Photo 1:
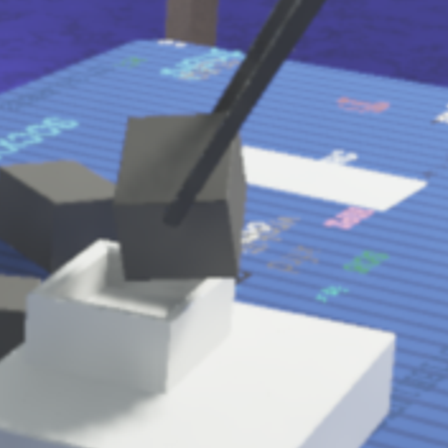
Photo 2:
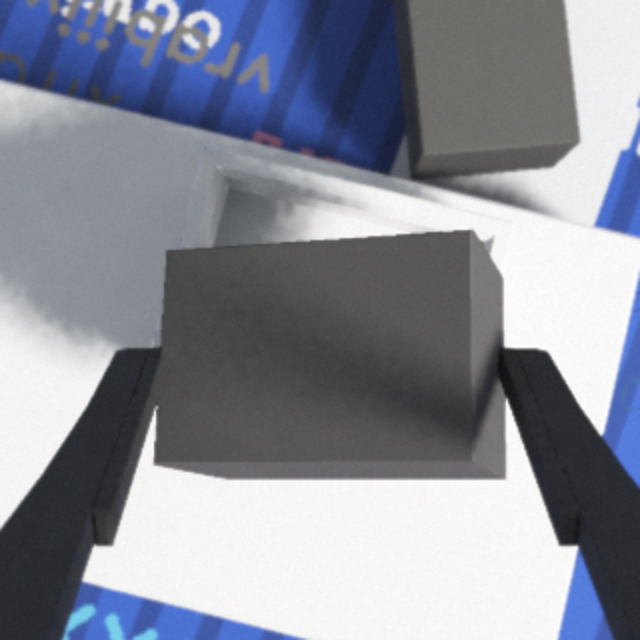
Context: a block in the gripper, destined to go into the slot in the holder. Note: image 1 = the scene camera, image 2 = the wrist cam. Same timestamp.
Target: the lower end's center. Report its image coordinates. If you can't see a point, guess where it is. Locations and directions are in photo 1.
(187, 233)
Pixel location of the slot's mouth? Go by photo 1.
(133, 279)
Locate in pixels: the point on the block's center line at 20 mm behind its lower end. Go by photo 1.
(177, 171)
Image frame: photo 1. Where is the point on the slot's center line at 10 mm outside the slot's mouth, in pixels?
(135, 243)
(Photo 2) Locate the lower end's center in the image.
(362, 380)
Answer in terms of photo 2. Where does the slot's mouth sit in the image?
(330, 299)
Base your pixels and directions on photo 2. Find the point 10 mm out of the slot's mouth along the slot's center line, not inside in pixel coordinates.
(331, 294)
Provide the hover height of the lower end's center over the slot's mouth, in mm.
13 mm
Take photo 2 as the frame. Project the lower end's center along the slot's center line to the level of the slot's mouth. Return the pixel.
(359, 380)
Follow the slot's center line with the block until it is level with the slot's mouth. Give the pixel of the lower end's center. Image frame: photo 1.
(184, 279)
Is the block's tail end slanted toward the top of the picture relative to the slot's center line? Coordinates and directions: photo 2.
Yes
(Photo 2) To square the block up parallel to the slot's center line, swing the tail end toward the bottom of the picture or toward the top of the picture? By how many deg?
Down, 9°
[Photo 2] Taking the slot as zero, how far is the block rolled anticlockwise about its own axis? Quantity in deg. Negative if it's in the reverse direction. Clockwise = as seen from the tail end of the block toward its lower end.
14
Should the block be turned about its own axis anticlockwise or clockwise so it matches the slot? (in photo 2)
Clockwise
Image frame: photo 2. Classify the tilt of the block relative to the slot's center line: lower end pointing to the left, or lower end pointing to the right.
Right
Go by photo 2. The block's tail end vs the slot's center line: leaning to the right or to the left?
Left
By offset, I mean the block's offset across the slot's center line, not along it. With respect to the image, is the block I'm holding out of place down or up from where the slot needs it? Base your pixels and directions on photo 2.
down
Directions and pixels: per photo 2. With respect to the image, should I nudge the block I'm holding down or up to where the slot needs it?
up
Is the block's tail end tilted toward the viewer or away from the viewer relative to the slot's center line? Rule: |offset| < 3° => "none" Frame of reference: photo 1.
Toward
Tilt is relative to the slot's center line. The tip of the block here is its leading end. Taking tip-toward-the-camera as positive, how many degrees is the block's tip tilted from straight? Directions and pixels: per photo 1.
-18 degrees
